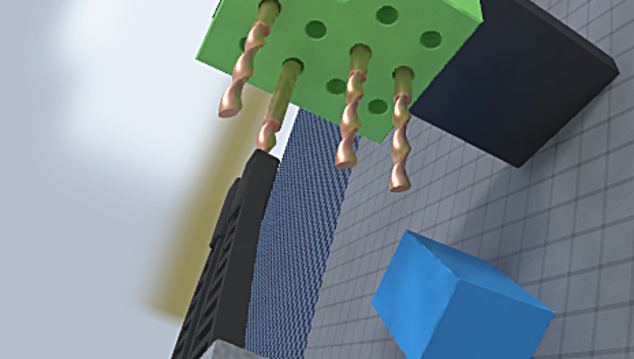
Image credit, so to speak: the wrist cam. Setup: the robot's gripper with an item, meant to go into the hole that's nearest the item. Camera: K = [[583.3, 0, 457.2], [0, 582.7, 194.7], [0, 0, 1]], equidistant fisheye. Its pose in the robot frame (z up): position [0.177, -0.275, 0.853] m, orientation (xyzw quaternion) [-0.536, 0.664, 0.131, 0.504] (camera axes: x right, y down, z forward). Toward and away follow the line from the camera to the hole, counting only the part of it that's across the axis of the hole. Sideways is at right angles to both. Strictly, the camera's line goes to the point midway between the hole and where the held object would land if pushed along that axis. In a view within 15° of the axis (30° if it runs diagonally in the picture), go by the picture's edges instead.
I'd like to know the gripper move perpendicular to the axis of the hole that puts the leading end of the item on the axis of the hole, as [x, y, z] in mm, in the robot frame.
[0.0, 0.0, -0.5]

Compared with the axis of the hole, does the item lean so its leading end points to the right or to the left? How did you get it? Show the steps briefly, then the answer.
Leading end at (292, 66)
30 mm back along its center line: (274, 118)
If it were straight, that would be at (277, 119)
The difference has a component of 3.2 px to the left
At about 3.01 px/mm, that's 3.2 / 3.01 = 1.1 mm
Its tail end leans asin(1.1 / 30) = 2° that way, so its leading end points to the right
So: right

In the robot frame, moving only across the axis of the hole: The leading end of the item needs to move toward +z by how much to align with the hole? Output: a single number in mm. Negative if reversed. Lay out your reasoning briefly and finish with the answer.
Move to the right ≈ 0.5 mm, along [0.05, -0.21, -0.98]
Move away from the viewer ≈ 0.1 mm, along [-0.22, 0.95, -0.21]
z: 0.5 × -0.98 + 0.1 × -0.21 = -0.5 mm
So: -0.5

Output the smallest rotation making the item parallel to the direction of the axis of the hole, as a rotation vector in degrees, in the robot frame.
[0, -2, 0]

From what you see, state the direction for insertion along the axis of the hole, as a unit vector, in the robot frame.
[0.97, 0.23, 0.00]

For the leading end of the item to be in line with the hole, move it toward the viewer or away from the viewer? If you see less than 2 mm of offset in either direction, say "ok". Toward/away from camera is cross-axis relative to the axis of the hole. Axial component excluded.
ok
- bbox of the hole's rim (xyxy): [283, 58, 303, 75]
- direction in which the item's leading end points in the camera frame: [-0.02, -0.73, 0.69]

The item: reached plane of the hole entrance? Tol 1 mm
yes
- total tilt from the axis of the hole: 2 degrees
